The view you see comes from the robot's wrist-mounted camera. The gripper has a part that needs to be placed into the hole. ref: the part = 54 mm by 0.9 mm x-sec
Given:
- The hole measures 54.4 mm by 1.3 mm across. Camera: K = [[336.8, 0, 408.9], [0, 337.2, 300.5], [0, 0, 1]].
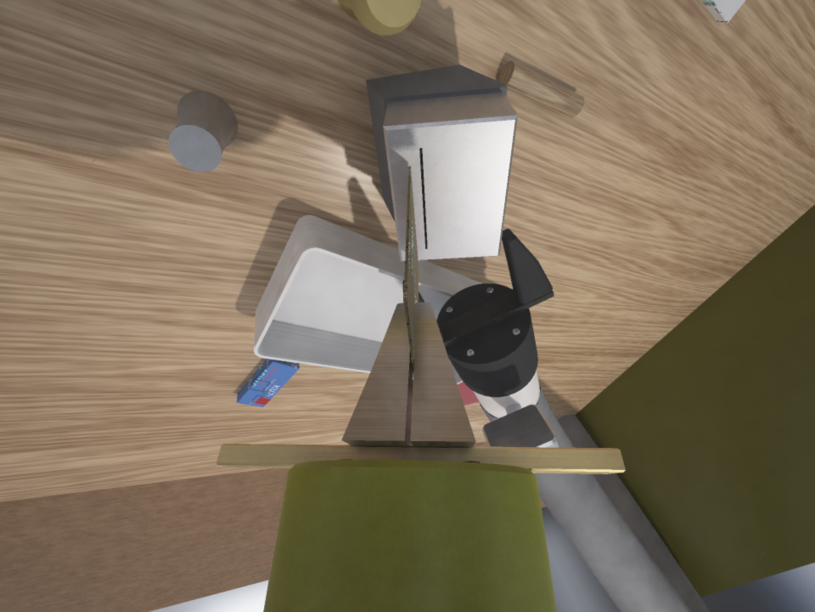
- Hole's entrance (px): [424, 204]
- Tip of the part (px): [414, 218]
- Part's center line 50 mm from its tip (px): [413, 285]
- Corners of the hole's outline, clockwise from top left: [419, 150], [422, 150], [427, 247], [425, 247]
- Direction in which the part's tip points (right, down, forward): [0.01, -0.71, 0.71]
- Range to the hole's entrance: 17.4 cm
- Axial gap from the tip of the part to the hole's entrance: 2 mm
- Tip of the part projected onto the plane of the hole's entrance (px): [414, 216]
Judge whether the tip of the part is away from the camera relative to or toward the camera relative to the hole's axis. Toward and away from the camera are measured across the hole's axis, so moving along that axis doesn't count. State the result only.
Away
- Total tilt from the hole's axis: 0.0°
